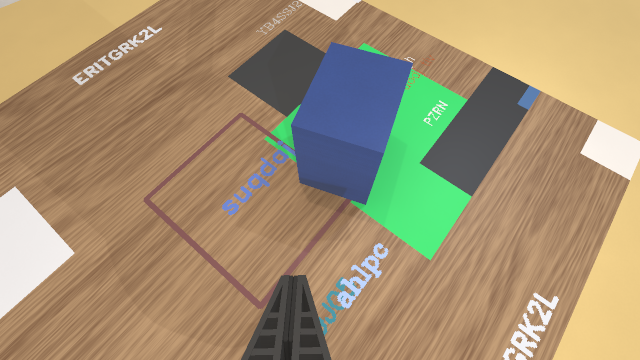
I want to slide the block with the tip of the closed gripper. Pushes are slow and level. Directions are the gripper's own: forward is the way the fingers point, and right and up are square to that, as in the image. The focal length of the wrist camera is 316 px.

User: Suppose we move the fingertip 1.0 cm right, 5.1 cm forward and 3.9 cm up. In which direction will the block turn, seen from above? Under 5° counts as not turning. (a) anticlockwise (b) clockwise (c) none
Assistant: b

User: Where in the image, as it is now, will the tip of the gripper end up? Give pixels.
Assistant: [317, 145]

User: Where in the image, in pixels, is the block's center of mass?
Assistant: [349, 129]

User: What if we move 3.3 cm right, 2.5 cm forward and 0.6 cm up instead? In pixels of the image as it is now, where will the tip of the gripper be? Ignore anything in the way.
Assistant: [371, 235]
